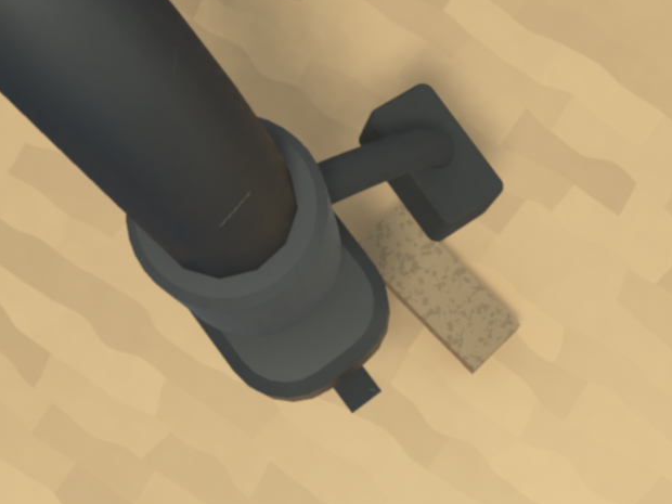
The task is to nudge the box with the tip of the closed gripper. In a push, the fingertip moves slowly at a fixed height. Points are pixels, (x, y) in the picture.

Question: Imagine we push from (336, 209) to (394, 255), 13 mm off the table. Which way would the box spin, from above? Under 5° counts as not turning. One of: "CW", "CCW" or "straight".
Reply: straight
